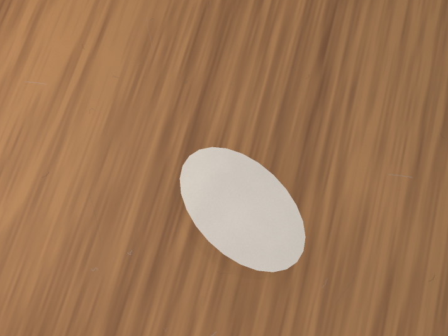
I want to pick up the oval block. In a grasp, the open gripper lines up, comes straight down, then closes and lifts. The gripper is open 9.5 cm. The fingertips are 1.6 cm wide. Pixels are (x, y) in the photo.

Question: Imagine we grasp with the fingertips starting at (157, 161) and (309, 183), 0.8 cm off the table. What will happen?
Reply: It slips out as the fingers close.
